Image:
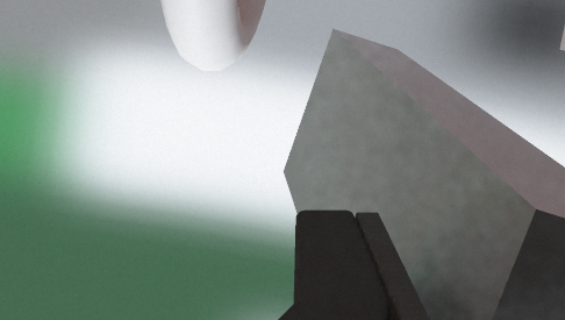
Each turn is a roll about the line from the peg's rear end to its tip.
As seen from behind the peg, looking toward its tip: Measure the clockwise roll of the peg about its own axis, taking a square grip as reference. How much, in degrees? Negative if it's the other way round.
18
